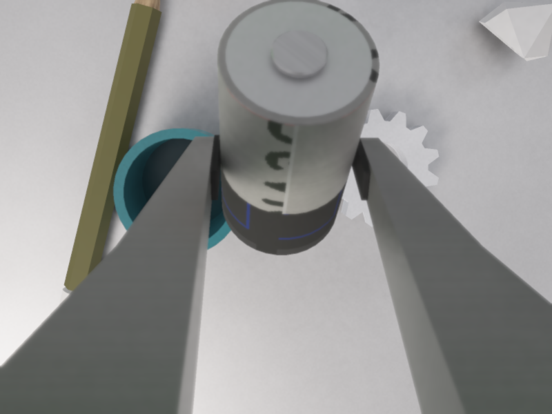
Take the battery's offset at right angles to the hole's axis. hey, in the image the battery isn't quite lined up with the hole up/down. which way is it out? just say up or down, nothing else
down

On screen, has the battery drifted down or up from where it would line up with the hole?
Down

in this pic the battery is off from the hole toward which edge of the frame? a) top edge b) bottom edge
b

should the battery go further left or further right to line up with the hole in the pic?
further left

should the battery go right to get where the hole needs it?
no

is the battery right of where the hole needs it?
yes

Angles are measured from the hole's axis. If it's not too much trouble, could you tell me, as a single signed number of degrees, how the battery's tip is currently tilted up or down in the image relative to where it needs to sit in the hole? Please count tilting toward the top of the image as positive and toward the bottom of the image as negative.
-34°

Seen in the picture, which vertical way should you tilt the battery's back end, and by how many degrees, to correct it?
Down, 34°

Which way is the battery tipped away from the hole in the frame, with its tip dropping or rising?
dropping
